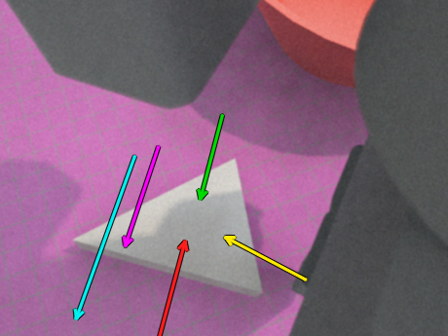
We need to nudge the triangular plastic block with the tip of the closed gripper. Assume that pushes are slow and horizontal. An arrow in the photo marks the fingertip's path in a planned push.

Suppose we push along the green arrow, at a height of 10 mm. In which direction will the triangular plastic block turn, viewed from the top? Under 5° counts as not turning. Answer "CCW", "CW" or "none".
CW
